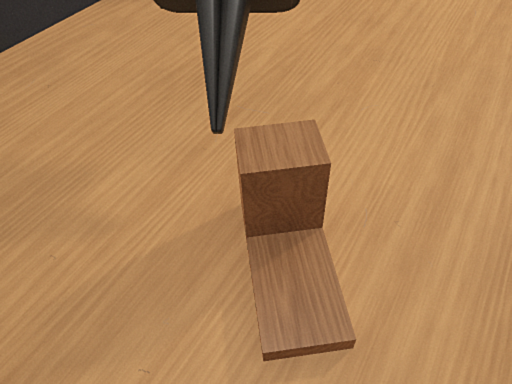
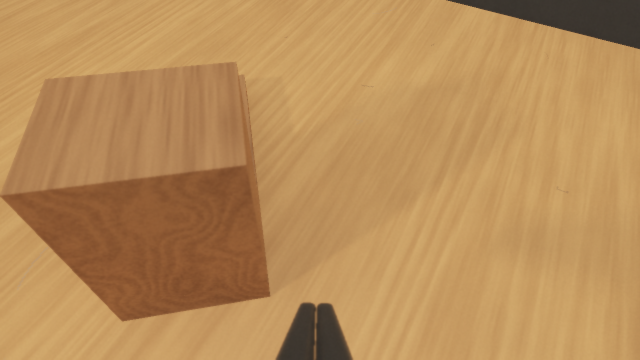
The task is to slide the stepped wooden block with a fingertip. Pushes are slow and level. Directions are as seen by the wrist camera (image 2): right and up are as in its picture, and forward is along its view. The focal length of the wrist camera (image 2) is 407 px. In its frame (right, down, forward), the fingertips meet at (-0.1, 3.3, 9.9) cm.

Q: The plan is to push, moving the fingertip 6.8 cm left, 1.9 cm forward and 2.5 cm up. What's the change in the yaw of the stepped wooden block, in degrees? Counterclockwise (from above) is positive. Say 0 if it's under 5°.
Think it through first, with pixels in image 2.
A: The push goes from (315, 318) to (80, 208).
In image 2, it goes mostly left.
The center of mass is at (181, 183). Projected to the push's height, it's at (166, 146).
The push's line passes below the center of mass.
Pushing left, below the center of mass, turns it clockwise.
Answer: -19
